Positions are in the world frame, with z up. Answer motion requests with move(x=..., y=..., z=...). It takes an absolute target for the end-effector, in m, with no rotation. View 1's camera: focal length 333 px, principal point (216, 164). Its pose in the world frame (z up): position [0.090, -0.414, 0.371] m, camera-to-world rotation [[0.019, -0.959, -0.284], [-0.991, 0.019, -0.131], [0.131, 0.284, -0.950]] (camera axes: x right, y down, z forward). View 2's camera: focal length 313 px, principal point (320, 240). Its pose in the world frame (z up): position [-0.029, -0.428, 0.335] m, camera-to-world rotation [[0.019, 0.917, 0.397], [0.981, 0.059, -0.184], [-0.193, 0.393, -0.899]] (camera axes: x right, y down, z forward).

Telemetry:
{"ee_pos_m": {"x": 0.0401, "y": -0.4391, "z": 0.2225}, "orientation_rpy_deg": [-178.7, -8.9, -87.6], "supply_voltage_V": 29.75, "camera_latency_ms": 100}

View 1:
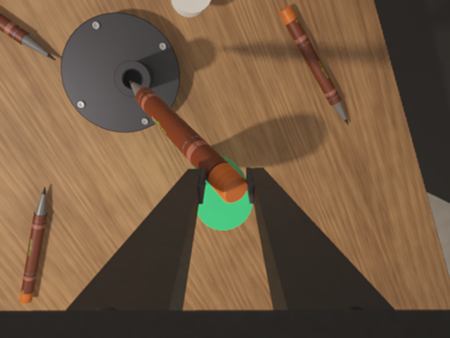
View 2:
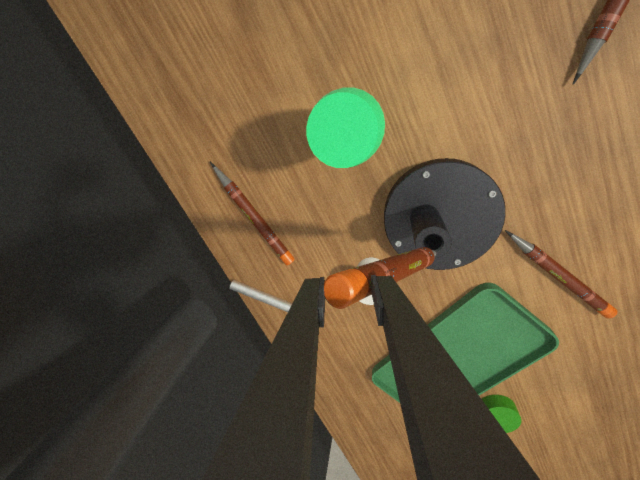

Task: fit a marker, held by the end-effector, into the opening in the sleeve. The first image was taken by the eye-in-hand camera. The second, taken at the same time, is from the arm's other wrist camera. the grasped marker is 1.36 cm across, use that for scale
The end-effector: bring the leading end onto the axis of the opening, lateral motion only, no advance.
move(x=0.0412, y=-0.4388, z=0.2225)
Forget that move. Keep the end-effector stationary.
move(x=0.0401, y=-0.4391, z=0.2225)
